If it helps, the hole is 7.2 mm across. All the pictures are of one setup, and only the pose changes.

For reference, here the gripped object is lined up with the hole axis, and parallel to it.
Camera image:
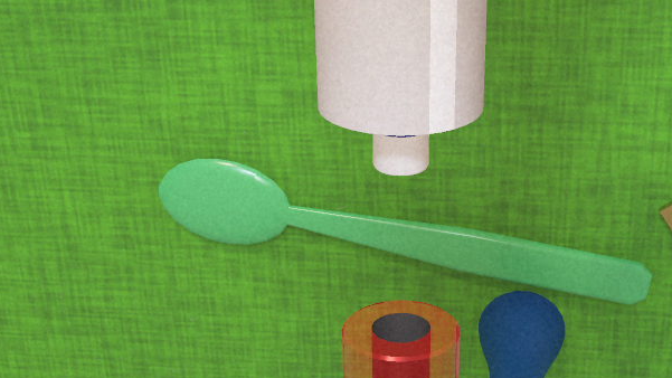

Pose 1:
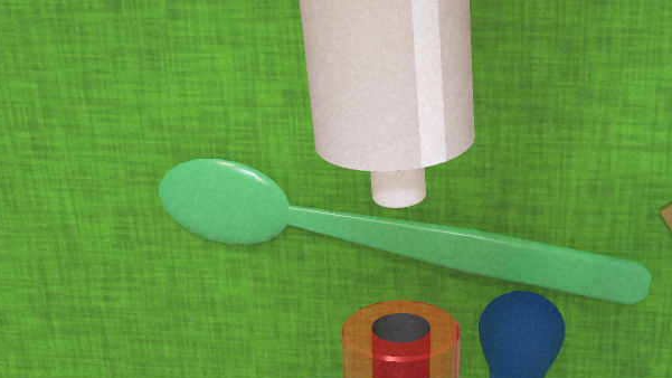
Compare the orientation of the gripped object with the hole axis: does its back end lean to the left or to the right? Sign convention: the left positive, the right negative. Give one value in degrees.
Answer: 4
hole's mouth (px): x=401, y=327
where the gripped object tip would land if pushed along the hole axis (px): x=399, y=316

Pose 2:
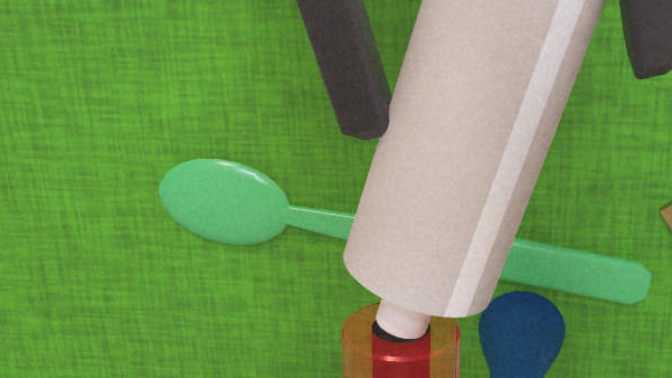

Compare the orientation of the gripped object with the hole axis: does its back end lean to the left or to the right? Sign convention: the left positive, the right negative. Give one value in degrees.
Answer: -17
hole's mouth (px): x=401, y=327
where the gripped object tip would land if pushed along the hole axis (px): x=400, y=332

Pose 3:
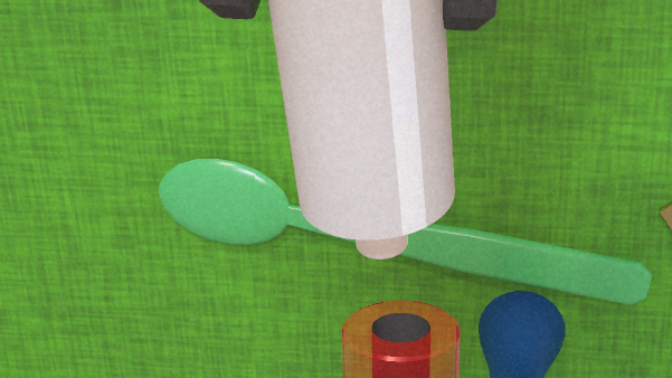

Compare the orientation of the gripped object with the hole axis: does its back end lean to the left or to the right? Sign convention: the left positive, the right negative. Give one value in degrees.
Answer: 4
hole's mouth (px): x=401, y=327
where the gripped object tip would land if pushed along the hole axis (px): x=383, y=313

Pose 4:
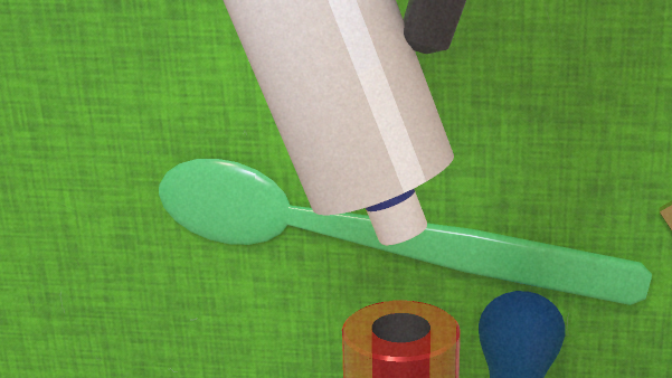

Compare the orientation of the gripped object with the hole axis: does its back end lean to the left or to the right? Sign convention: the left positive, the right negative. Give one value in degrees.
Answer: 21
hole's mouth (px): x=401, y=327
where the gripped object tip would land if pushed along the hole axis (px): x=403, y=304

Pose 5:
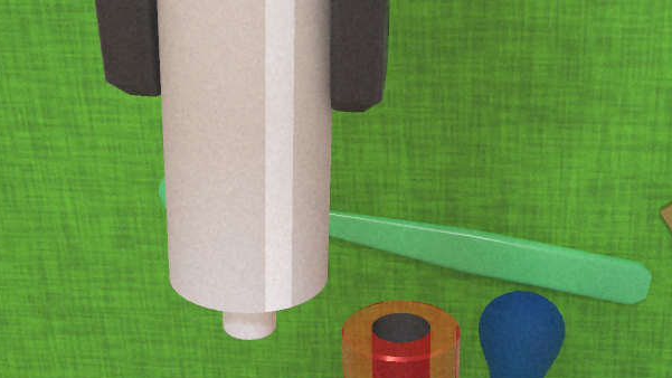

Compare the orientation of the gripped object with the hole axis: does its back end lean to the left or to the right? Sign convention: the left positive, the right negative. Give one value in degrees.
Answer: -3
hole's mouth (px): x=401, y=327
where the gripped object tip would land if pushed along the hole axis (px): x=250, y=336

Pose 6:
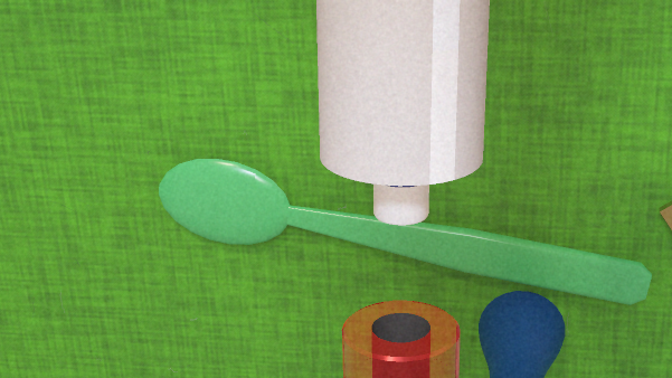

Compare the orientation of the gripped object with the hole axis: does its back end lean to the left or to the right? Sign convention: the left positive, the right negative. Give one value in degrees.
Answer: -1
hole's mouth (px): x=401, y=327
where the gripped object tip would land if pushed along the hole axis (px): x=401, y=332
